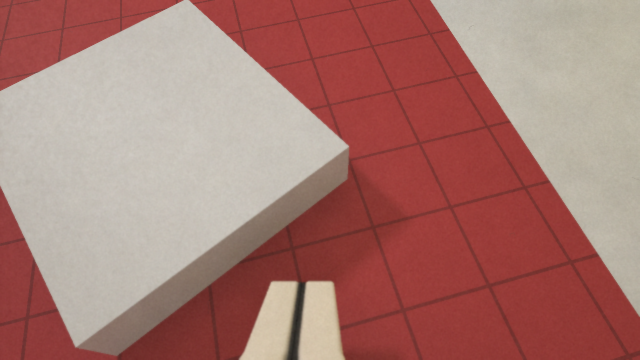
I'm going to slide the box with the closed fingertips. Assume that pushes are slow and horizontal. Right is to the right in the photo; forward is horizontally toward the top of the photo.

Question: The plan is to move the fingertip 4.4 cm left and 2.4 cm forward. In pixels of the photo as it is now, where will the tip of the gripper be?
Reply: (179, 238)

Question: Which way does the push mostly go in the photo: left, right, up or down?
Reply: left

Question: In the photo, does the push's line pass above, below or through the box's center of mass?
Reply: Below it

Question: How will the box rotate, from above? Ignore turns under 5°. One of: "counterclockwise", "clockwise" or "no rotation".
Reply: clockwise

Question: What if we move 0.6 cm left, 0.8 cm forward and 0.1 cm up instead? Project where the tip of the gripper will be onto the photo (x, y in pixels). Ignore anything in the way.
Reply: (284, 282)
